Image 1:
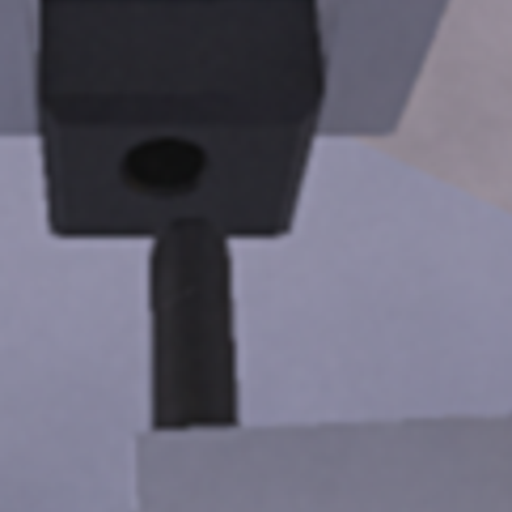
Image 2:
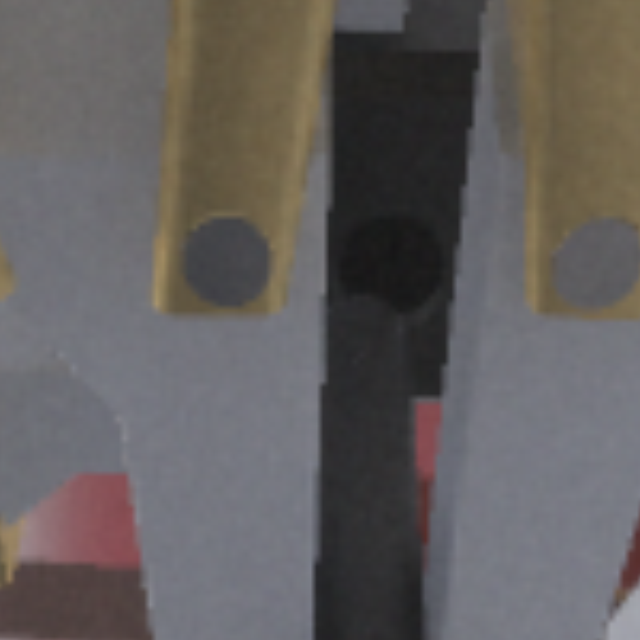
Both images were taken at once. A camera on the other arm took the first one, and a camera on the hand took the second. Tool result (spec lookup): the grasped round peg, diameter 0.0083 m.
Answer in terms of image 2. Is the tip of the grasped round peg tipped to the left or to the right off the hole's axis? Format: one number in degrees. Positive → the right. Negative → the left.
0
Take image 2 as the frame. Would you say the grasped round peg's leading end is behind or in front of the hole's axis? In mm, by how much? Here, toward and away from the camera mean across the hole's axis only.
In front, 2.3 mm
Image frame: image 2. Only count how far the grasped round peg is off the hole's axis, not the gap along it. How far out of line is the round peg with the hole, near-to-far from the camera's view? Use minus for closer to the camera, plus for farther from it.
-2.3 mm
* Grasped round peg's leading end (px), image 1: (188, 224)
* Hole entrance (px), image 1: (165, 168)
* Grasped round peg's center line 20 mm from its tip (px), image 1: (194, 403)
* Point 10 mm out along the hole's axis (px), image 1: (167, 248)
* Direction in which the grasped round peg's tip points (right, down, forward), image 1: [0.00, -0.92, 0.40]
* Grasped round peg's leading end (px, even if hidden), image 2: (358, 322)
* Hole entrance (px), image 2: (391, 274)
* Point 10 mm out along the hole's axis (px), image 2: (394, 352)
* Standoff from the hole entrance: 9.2 mm
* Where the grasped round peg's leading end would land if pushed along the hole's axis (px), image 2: (356, 249)
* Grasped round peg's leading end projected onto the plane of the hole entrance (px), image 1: (186, 150)
